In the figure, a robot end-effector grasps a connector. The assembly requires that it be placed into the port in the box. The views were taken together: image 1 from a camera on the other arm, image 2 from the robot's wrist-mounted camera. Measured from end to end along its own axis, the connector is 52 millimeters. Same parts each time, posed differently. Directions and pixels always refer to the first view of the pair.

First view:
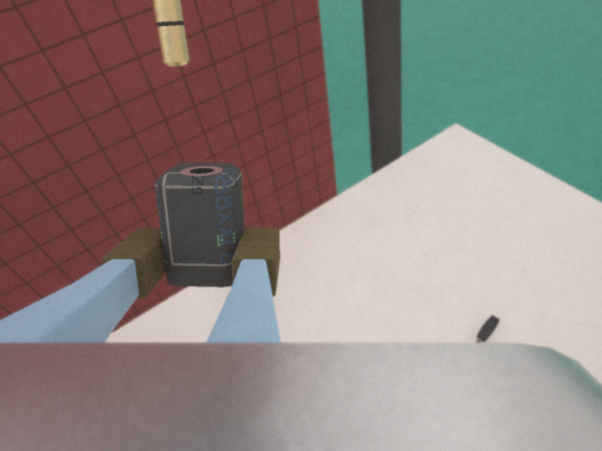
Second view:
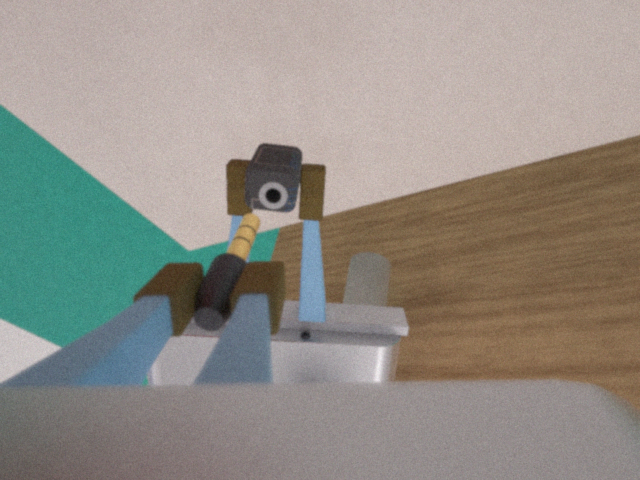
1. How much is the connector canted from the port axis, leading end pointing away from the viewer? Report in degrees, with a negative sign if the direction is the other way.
3
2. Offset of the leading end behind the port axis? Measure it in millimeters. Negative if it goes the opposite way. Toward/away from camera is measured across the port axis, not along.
2.3
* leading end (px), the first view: (177, 65)
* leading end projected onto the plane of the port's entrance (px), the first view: (187, 169)
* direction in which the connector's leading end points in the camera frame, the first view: [0.06, 0.91, 0.42]

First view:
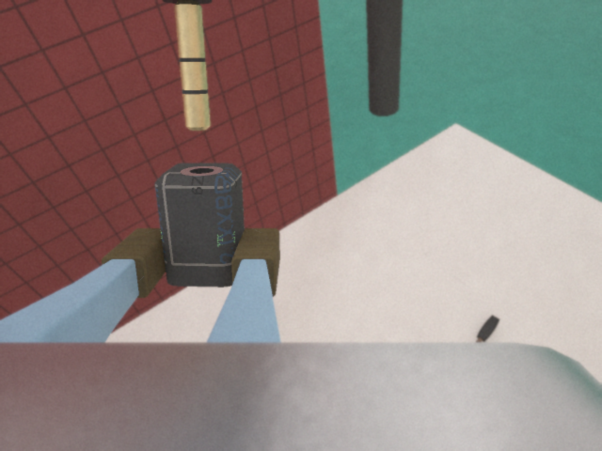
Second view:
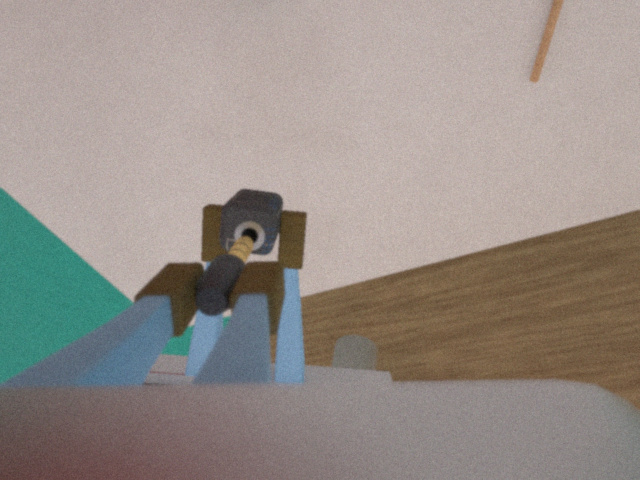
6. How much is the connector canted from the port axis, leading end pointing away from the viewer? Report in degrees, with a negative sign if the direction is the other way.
0
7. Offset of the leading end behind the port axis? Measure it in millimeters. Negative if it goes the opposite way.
0.0
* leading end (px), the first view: (198, 129)
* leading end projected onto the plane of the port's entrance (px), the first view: (201, 170)
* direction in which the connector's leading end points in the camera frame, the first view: [0.00, 0.94, 0.35]

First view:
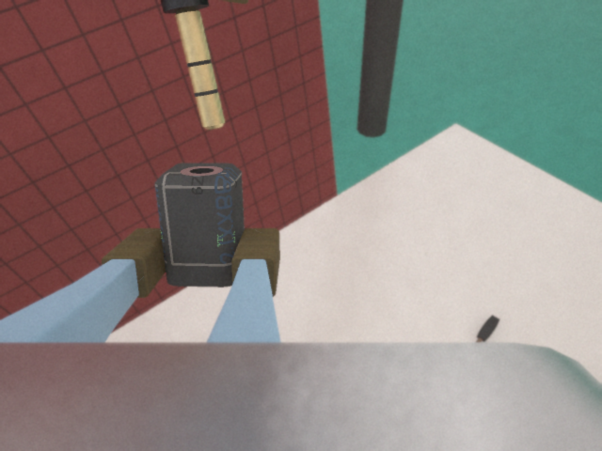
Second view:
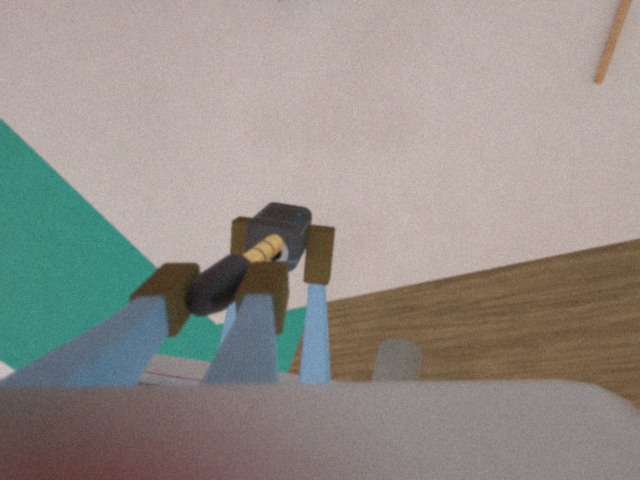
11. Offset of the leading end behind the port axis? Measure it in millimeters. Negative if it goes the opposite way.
6.8
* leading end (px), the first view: (214, 127)
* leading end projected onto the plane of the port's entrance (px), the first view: (217, 164)
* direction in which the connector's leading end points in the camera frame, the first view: [0.16, 0.91, 0.38]

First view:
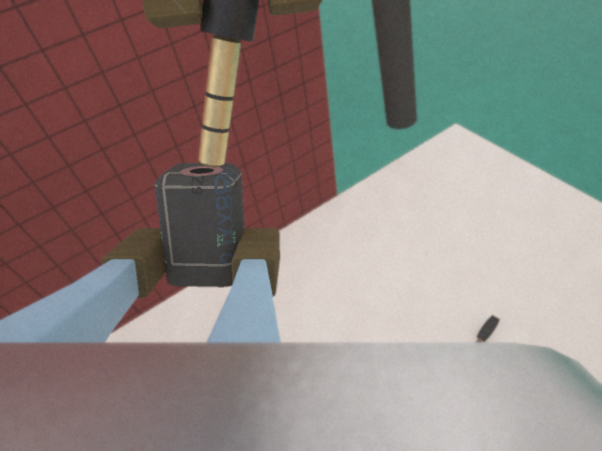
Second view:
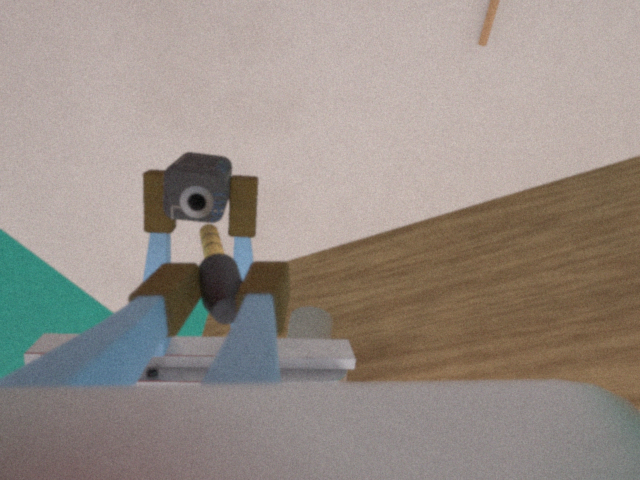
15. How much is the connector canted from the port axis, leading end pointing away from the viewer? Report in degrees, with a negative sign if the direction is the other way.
7
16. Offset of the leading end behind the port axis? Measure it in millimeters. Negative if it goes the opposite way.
-9.9
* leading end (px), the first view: (210, 164)
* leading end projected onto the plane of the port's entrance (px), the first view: (212, 179)
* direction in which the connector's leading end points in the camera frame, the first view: [-0.20, 0.88, 0.42]

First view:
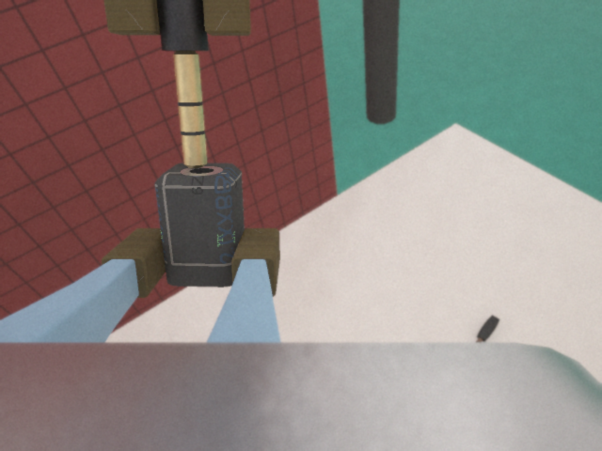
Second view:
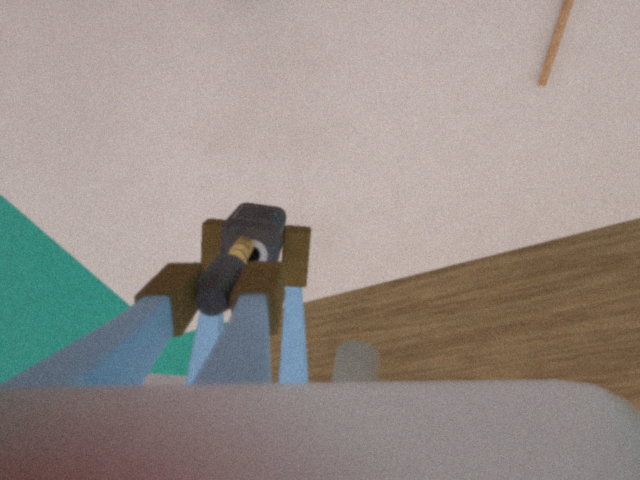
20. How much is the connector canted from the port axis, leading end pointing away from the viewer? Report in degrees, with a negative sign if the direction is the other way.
0
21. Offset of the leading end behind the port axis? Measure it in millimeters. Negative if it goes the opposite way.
4.3
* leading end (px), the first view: (195, 166)
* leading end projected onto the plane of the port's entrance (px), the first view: (196, 167)
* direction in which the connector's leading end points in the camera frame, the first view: [0.00, 0.94, 0.35]

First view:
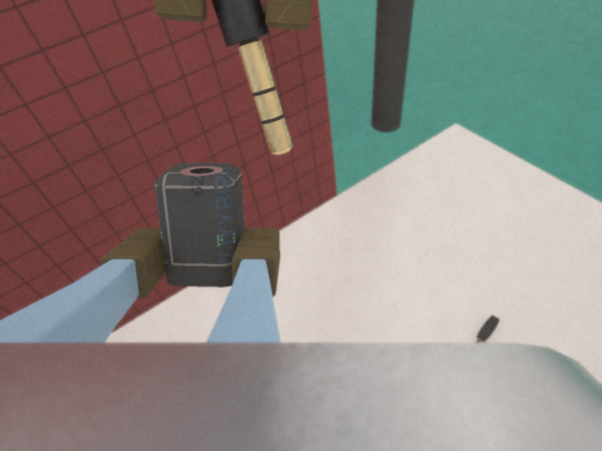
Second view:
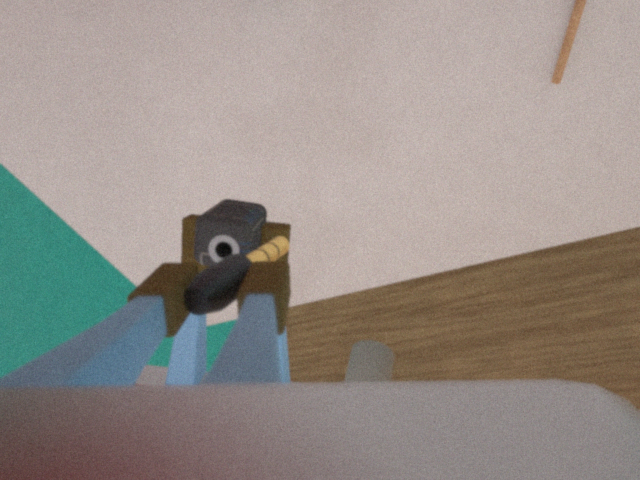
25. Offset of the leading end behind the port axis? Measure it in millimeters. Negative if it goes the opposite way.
2.7
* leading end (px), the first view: (282, 151)
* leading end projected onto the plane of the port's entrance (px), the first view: (282, 166)
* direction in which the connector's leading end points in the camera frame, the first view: [0.27, 0.89, 0.37]
